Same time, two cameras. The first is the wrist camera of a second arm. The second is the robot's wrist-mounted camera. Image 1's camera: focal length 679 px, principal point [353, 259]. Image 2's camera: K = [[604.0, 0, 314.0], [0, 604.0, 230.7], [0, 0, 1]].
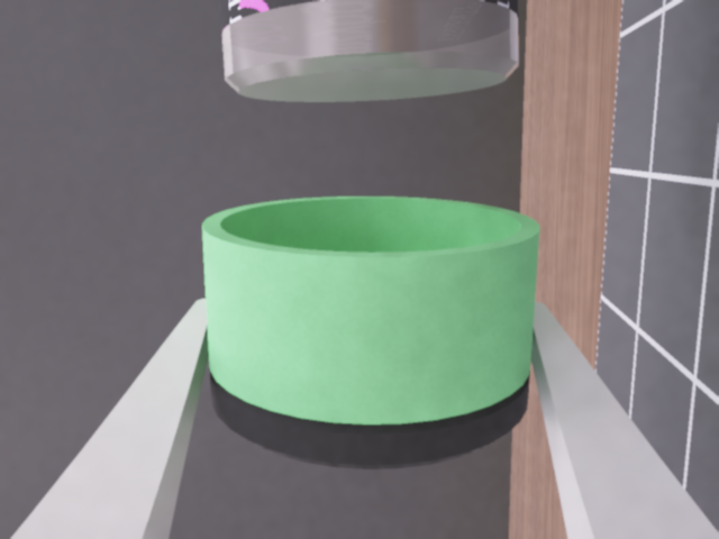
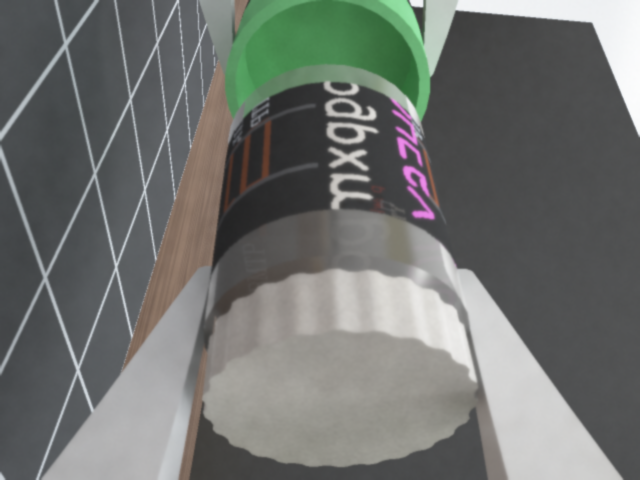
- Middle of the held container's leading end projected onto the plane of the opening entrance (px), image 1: [370, 215]
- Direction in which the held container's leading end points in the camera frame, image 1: [0.05, 0.99, 0.13]
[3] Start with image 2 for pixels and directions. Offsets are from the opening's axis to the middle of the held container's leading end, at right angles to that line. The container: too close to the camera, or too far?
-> Too far
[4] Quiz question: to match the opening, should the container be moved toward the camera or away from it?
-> Toward it
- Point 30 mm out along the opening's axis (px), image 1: [371, 47]
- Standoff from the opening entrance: 2.32 cm
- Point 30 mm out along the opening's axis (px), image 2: [325, 147]
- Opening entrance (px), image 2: [326, 92]
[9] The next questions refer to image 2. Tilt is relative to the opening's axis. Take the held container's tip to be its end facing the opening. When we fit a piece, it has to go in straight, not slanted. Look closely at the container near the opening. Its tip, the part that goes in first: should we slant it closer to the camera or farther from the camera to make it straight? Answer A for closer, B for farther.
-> B
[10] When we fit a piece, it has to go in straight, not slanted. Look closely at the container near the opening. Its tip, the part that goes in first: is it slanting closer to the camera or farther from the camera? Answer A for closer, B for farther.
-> A
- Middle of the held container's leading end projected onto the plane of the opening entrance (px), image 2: [326, 104]
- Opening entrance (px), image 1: [370, 219]
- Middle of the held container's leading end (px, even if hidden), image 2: [325, 146]
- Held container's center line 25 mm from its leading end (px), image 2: [329, 211]
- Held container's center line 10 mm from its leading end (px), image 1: [368, 30]
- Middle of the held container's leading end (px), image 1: [371, 88]
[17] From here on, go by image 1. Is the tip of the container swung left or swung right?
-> It's swung right.
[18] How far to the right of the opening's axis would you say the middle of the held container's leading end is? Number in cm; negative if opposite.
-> 0.00
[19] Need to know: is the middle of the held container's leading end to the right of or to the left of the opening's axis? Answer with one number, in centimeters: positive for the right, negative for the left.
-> 0.00
